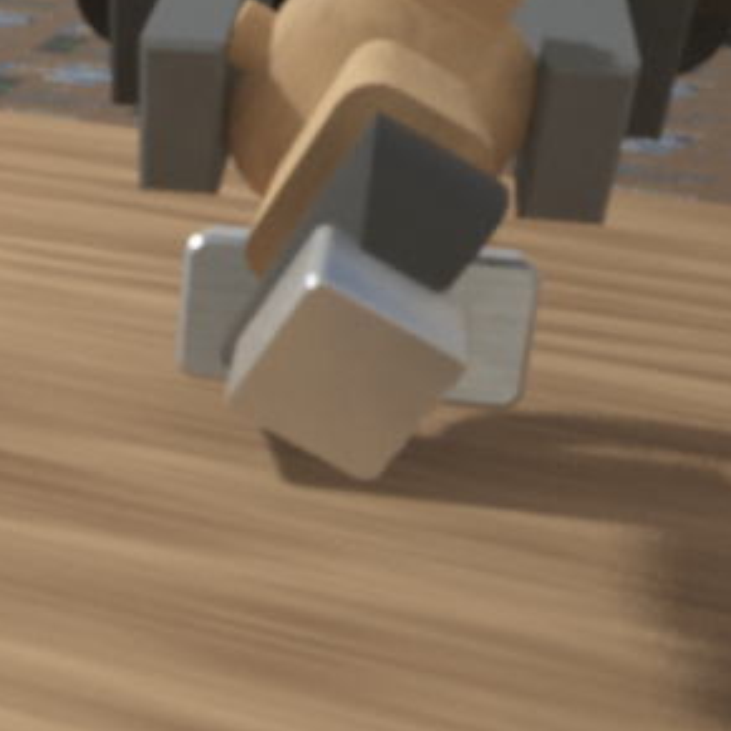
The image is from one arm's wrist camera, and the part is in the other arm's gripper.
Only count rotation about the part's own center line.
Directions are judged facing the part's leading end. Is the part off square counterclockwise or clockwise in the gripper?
Clockwise
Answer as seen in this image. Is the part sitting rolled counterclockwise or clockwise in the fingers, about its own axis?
Clockwise
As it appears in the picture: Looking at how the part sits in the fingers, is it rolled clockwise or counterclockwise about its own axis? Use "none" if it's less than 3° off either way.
Clockwise
